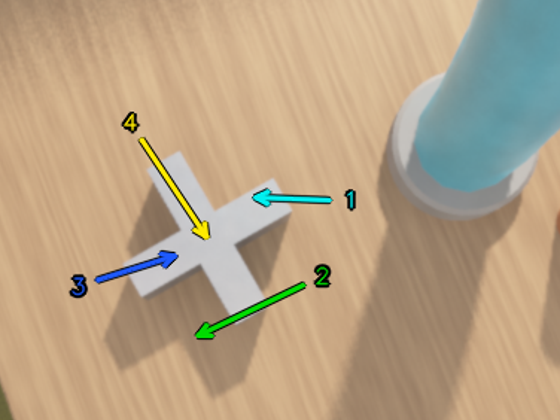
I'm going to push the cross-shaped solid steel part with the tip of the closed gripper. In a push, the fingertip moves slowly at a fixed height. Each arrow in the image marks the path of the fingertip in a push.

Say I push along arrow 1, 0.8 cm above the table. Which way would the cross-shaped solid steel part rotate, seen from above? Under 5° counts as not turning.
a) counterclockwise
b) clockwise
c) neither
a
